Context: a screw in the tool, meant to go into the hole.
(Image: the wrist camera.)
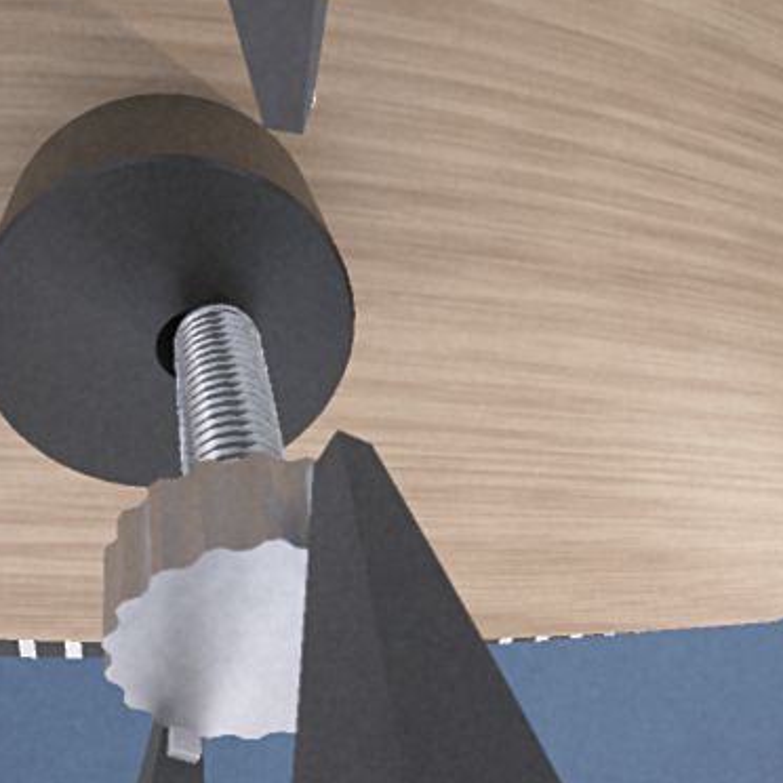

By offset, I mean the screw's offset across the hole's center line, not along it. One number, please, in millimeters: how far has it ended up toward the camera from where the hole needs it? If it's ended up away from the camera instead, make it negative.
+3.5 mm
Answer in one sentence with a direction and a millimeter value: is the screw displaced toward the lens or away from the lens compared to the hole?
It is displaced 3.5 mm toward the lens.
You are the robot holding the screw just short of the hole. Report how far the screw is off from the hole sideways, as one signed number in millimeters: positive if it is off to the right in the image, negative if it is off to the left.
+4.4 mm
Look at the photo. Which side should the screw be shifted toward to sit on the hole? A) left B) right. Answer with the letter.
A
